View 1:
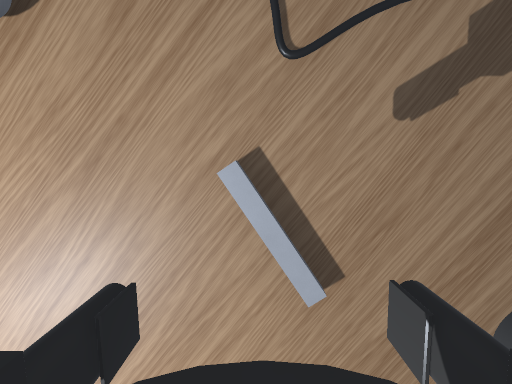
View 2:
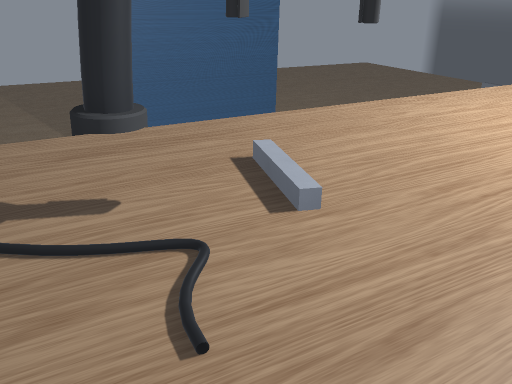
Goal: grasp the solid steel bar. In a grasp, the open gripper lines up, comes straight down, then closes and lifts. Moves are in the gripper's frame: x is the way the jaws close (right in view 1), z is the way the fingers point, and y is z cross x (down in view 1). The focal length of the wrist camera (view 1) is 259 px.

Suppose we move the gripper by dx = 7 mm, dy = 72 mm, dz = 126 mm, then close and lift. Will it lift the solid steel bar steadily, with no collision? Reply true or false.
false
